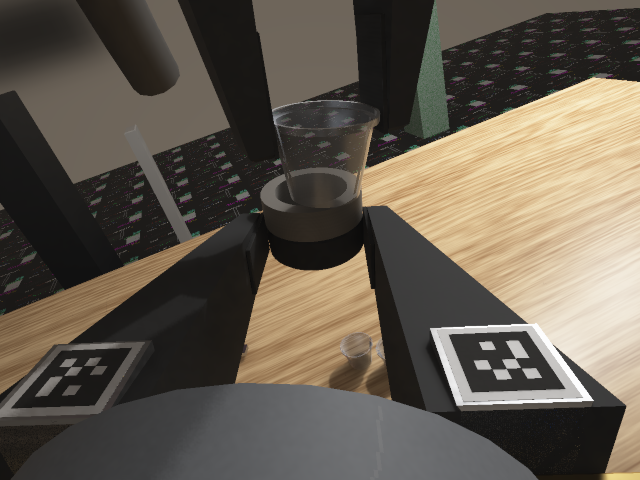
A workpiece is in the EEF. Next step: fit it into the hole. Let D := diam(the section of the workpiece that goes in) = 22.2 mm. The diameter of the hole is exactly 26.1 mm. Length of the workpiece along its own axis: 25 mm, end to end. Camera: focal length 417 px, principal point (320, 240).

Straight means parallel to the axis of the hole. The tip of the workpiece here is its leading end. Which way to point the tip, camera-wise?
Away from the camera.
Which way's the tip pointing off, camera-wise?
Toward the camera.
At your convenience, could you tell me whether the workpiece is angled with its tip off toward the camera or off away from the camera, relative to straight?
Toward
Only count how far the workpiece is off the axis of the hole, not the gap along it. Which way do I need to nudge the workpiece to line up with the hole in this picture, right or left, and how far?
Left, 4.6 mm
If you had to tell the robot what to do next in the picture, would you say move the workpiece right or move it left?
I'd say move it left.
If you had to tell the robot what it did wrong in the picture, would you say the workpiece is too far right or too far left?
I'd say it's too far right.
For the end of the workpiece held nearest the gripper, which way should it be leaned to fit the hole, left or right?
left
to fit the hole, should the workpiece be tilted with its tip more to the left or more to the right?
right
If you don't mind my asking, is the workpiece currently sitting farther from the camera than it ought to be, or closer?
closer
